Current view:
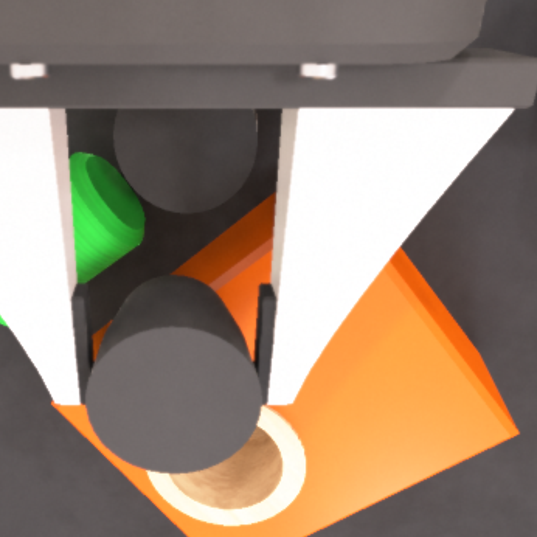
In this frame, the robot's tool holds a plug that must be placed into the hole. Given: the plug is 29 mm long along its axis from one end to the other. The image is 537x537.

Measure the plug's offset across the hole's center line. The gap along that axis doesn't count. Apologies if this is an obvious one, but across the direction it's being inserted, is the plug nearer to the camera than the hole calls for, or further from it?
nearer
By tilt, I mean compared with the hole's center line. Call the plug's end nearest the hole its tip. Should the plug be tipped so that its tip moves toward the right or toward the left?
Its tip should move toward the right.
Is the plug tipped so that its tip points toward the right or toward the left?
Its tip points toward the left.
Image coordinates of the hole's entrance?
[223, 464]
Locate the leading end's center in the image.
[173, 326]
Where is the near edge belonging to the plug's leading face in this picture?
[184, 275]
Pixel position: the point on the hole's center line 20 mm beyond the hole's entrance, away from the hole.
[213, 523]
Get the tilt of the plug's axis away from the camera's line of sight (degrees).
27
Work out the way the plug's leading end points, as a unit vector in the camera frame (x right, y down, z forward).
[0.00, -0.50, 0.86]
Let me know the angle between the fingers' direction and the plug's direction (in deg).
90
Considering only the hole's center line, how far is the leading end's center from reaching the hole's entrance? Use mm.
5 mm
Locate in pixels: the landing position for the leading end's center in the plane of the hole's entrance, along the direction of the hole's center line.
[178, 315]
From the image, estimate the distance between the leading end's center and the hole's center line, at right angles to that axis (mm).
40
